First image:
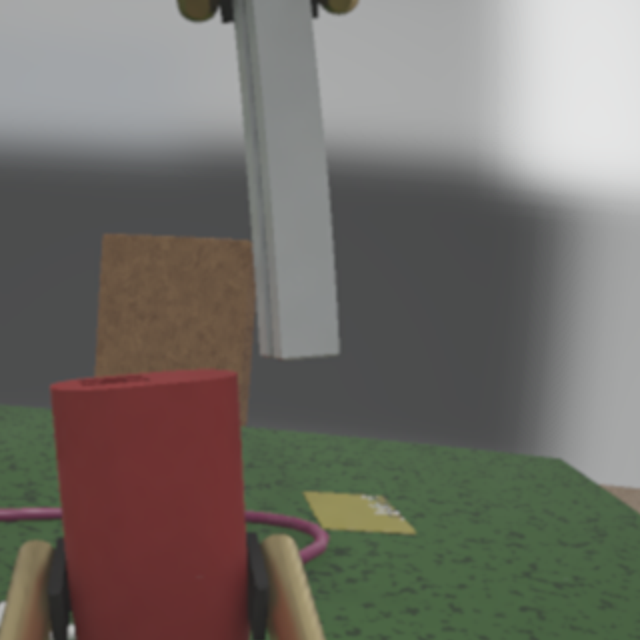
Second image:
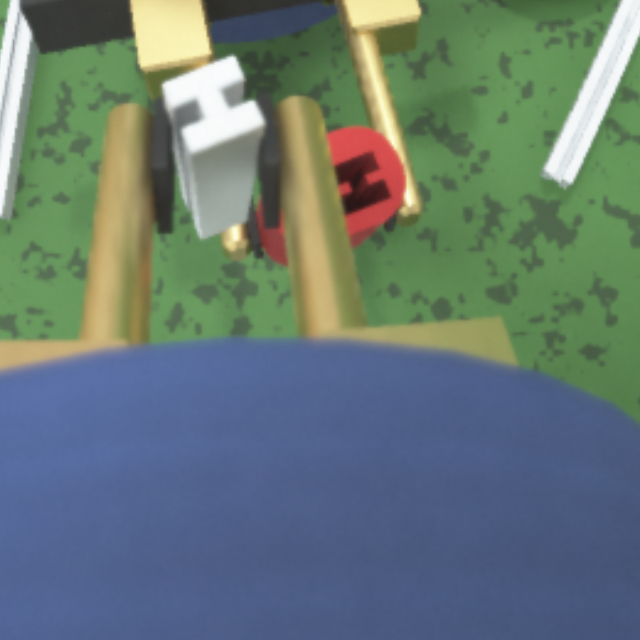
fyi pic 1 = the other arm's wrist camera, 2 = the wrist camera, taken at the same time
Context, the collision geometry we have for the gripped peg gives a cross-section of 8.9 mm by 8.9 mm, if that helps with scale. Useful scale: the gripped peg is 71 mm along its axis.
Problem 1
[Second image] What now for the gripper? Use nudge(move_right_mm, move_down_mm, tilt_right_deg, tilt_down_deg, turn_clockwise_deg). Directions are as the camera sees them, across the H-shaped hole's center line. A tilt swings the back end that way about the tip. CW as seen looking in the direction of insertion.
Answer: nudge(26.8, -5.0, 0, 1, 2)

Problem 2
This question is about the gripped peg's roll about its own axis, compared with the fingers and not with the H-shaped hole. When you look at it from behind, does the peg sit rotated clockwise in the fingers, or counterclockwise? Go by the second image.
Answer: counterclockwise

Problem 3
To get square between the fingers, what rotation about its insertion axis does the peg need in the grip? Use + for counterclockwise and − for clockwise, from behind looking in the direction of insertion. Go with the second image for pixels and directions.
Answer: -20°
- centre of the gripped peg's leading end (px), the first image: [299, 356]
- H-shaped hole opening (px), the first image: [113, 380]
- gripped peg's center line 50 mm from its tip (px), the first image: [272, 24]
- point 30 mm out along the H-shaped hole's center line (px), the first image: [98, 174]
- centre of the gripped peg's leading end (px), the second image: [214, 209]
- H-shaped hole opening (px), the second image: [358, 183]
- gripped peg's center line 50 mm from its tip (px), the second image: [213, 146]
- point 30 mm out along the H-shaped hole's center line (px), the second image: [383, 148]
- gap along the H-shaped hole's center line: 2 mm
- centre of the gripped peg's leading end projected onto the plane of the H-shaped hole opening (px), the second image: [214, 210]
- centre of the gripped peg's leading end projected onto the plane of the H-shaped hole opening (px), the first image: [299, 368]
